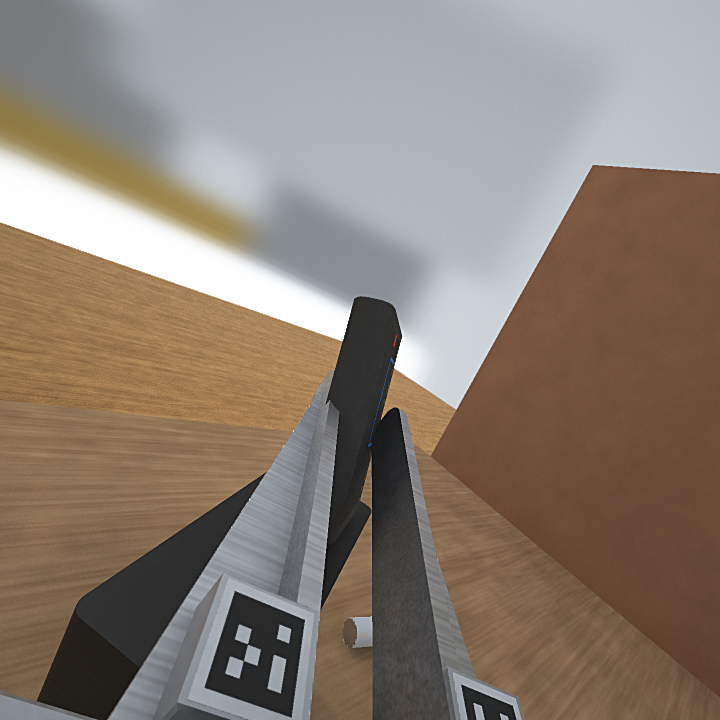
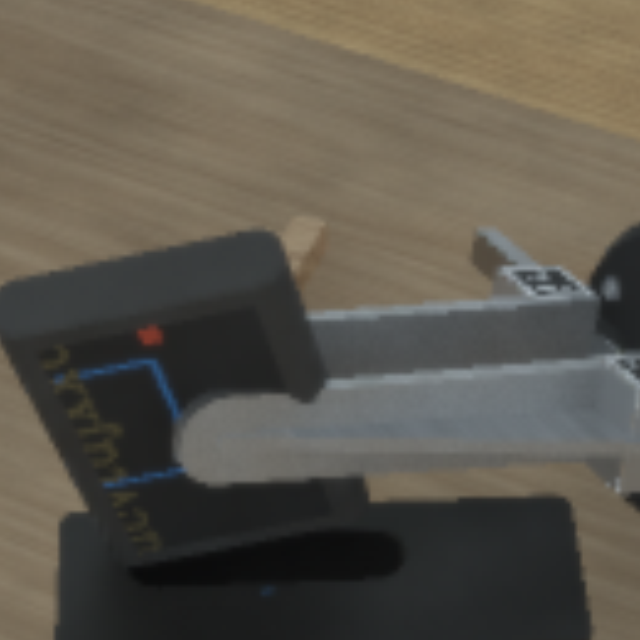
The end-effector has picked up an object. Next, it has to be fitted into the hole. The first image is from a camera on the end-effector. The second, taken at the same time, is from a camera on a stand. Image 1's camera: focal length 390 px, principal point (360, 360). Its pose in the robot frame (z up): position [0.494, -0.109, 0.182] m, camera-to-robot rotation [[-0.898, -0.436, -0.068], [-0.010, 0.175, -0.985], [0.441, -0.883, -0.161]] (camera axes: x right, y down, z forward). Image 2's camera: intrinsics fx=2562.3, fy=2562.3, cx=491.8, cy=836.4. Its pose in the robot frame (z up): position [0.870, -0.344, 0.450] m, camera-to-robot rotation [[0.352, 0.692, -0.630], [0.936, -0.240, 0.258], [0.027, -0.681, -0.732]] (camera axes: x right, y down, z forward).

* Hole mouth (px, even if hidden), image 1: (306, 534)
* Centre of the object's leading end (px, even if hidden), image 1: (329, 518)
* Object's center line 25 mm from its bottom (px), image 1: (346, 451)
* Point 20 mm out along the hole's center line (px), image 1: (330, 488)
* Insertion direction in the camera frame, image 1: [-0.44, 0.88, 0.16]
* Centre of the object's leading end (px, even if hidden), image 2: (239, 519)
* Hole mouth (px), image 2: (266, 556)
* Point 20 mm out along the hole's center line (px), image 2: (262, 481)
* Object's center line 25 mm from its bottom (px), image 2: (208, 449)
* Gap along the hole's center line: 7 mm
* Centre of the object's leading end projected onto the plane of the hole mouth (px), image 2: (240, 544)
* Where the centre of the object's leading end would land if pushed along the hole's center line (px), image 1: (321, 533)

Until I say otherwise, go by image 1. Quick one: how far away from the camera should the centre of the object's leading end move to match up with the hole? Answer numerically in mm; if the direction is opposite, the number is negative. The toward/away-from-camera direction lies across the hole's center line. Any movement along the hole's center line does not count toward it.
-5

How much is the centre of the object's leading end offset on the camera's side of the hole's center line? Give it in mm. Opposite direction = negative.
-5

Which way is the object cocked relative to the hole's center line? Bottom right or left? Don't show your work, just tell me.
Right

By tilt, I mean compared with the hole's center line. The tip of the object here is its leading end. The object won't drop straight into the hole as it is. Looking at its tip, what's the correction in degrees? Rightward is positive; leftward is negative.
-13°

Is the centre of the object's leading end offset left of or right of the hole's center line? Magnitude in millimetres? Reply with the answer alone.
5 mm right

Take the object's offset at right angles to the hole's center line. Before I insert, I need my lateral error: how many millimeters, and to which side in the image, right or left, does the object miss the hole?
5 mm, right

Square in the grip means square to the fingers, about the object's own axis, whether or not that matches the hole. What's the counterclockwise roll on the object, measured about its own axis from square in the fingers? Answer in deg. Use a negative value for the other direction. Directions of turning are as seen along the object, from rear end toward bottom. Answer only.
-26

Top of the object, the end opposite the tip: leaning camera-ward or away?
Away

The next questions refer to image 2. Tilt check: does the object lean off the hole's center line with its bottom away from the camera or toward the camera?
Away

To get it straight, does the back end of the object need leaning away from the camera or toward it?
Away from the camera
